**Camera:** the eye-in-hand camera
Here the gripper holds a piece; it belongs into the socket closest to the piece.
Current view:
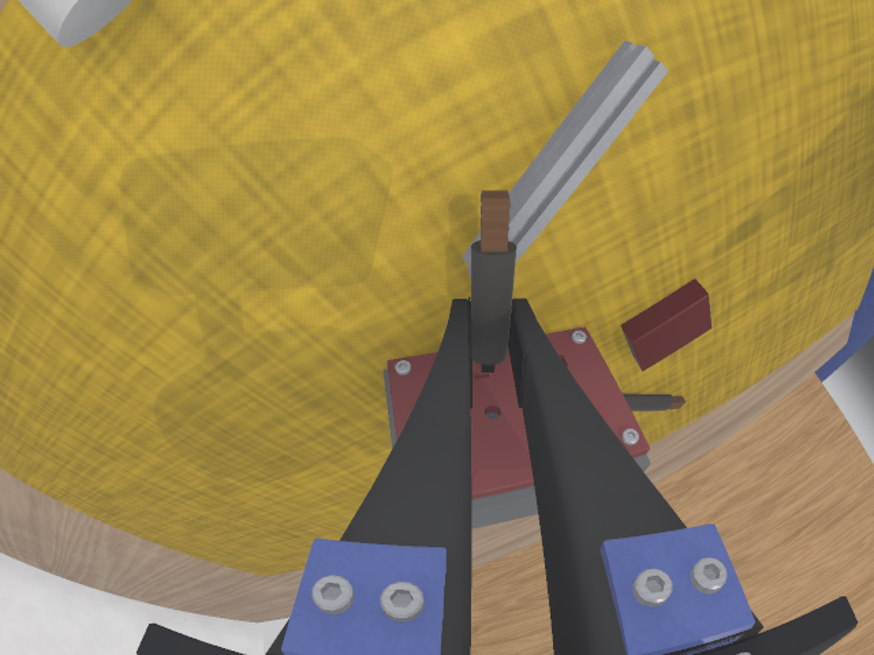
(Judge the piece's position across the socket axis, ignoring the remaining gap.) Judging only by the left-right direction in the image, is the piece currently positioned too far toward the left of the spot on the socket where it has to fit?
No
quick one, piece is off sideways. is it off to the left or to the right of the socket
to the right
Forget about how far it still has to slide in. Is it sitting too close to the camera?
No
